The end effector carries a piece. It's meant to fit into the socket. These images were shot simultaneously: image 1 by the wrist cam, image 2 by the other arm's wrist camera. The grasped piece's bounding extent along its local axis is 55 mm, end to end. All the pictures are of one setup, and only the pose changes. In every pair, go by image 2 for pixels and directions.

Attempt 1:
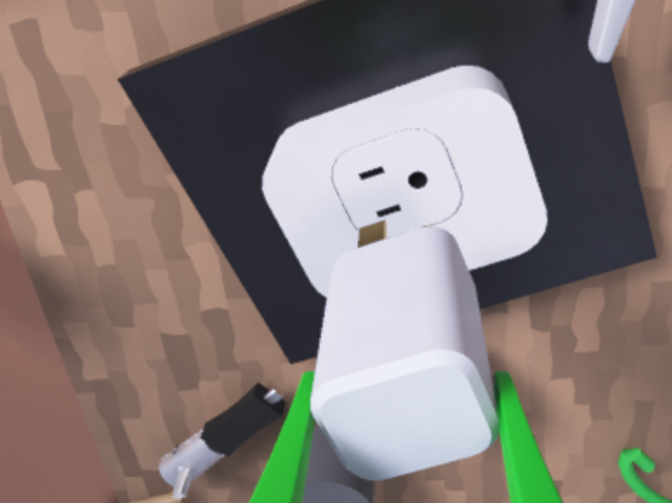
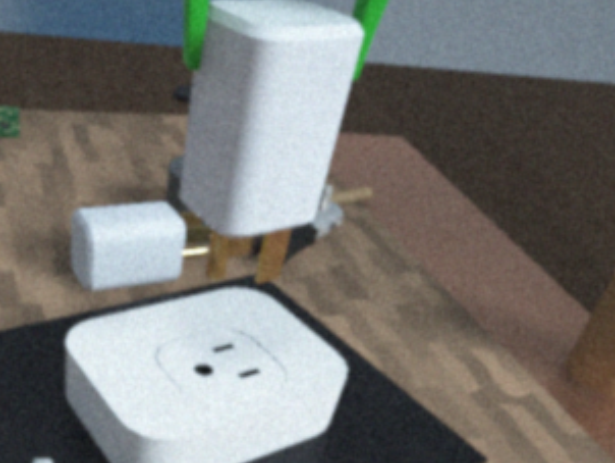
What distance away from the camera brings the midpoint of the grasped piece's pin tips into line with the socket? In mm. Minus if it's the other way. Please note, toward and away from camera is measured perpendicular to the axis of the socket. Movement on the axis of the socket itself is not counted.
2.4
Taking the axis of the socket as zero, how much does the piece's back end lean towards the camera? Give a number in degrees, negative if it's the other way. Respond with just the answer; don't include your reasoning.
1.1
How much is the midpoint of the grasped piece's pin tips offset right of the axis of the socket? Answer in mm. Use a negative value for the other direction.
-1.2
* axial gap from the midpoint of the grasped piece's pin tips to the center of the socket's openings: 30.0 mm

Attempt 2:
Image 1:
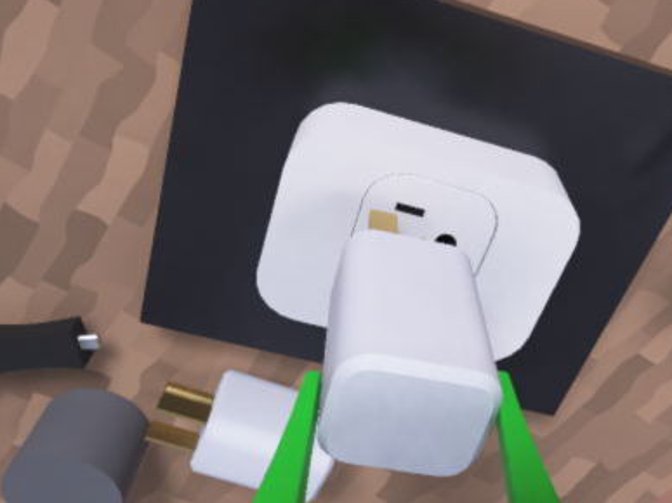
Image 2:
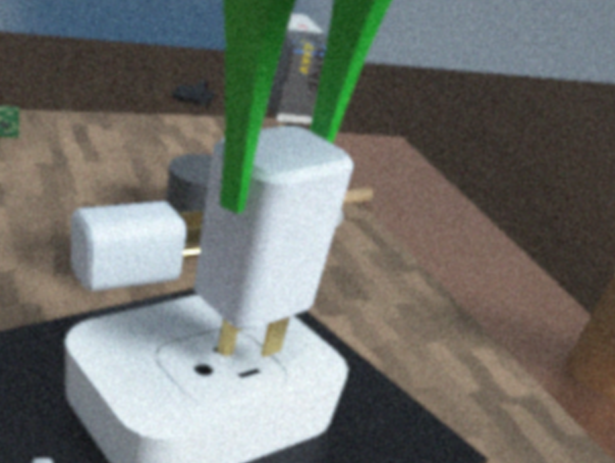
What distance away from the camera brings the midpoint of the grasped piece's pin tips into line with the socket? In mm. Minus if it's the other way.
-4.2
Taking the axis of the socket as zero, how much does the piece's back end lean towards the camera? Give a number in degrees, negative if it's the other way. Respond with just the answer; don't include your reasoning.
2.3
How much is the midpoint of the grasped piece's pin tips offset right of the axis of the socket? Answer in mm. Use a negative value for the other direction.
4.6
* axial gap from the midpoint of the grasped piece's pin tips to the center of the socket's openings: 4.5 mm

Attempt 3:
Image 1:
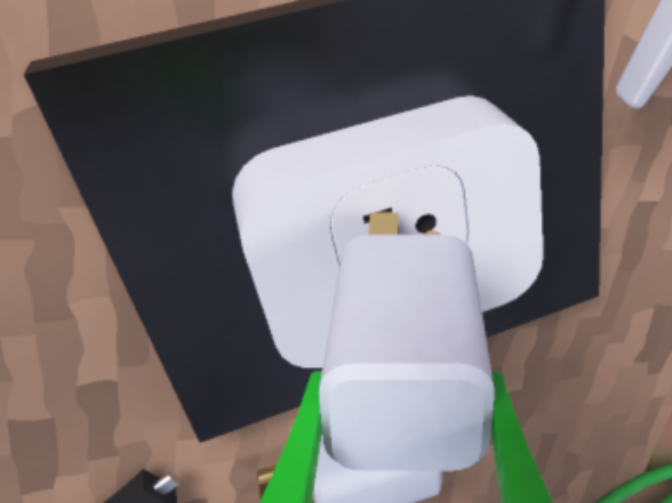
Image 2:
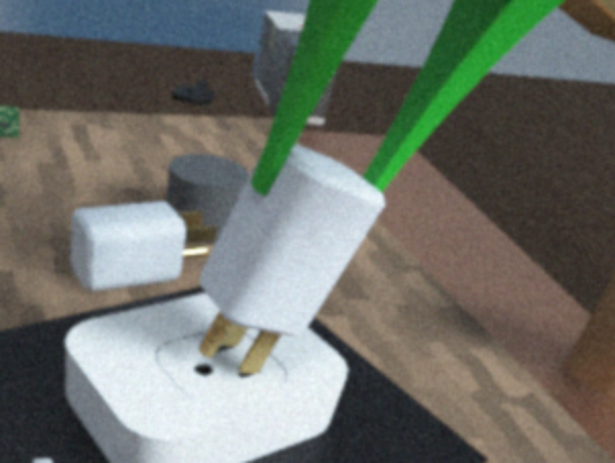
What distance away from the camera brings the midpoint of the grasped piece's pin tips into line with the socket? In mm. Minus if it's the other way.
-0.1
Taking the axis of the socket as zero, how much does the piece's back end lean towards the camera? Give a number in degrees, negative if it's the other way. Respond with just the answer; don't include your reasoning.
-9.5
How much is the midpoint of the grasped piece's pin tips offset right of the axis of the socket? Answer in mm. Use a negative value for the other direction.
-0.1
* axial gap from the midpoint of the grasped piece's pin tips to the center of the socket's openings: 2.8 mm
